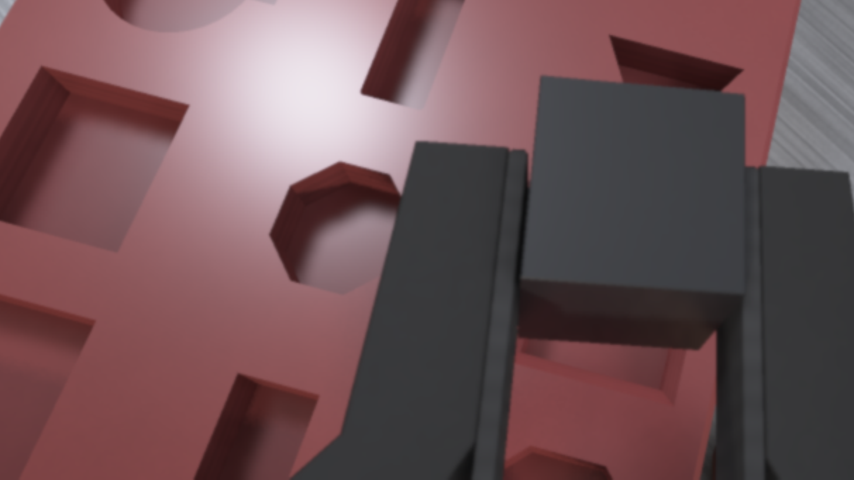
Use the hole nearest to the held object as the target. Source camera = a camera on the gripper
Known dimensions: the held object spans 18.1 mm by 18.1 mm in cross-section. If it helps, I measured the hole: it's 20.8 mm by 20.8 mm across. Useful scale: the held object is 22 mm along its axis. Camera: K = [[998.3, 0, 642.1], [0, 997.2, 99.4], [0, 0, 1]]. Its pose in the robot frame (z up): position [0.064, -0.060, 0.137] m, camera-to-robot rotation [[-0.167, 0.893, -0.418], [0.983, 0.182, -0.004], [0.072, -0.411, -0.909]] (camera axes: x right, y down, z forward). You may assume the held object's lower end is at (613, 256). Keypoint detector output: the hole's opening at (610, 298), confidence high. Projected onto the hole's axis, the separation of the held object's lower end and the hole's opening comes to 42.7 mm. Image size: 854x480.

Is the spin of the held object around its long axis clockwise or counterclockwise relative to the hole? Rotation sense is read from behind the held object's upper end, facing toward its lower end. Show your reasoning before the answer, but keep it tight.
Across its lower end, its midline runs from (526, 250) to (700, 263)
Matched to the hole, that would run from (529, 233) to (698, 280)
So it's rolled about 12° counterclockwise
=> Counterclockwise
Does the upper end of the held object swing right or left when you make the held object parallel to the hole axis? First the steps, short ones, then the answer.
Lower end at (613, 256)
20 mm back along its center line: (636, 189)
If it were straight, that would be at (624, 193)
The difference has a component of 11.7 px right
At about 11.7 px/mm, that's 11.7 / 11.7 = 1.0 mm
Its upper end leans asin(1.0 / 20) = 3° that way, so its lower end points left
=> Left
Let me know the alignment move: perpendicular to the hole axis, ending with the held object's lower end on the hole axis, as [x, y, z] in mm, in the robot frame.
[-5.8, 0.4, 0.0]
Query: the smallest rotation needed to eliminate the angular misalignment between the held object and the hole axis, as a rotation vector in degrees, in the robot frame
[3, 2, 0]
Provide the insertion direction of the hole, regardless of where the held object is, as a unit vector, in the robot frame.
[0.00, 0.00, -1.00]
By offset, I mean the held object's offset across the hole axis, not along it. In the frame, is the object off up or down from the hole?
down
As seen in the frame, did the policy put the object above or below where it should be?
Below
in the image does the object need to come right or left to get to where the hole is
right
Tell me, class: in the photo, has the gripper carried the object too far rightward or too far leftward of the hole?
It has carried it too far leftward.
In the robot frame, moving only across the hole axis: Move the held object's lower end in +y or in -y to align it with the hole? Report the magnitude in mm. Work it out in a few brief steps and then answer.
Move right ≈ 1.4 mm, along [-0.17, 0.99, 0.00]
Move down in the image ≈ -5.6 mm, along [0.99, 0.17, 0.00]
y: 1.4 × 0.99 + -5.6 × 0.17 = 0.4 mm
=> 0.4 mm +y
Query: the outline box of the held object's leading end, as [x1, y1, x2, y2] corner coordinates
[517, 168, 701, 350]
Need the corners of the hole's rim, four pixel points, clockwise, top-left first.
(560, 213), (696, 248), (663, 388), (519, 349)
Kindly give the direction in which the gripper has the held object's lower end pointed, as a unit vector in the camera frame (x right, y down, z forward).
[-0.12, 0.43, 0.89]
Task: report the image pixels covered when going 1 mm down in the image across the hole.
6.9
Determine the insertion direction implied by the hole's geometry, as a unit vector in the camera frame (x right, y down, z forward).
[-0.07, 0.41, 0.91]
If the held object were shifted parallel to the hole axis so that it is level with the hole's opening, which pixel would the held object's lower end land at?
(600, 337)
